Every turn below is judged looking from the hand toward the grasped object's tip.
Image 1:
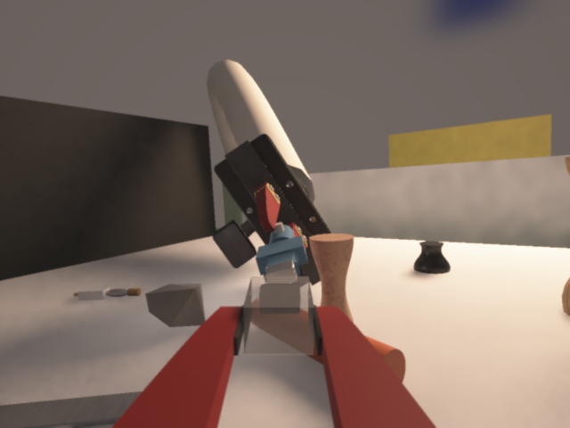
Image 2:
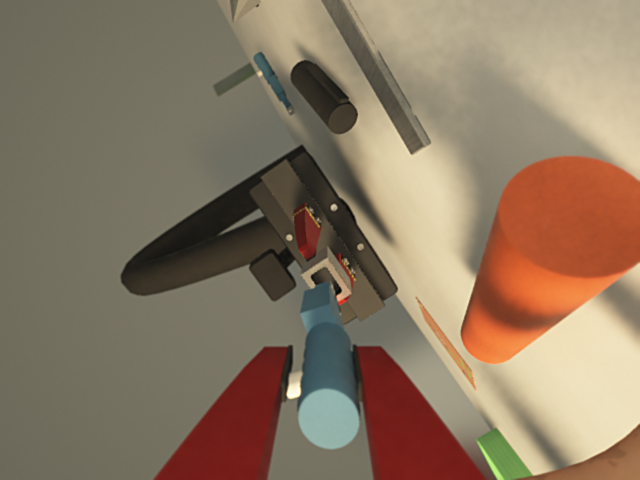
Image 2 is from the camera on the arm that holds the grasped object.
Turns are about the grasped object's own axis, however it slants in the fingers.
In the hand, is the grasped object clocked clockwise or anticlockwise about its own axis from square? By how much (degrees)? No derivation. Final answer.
anticlockwise, 18°
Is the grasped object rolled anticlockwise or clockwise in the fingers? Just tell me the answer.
anticlockwise
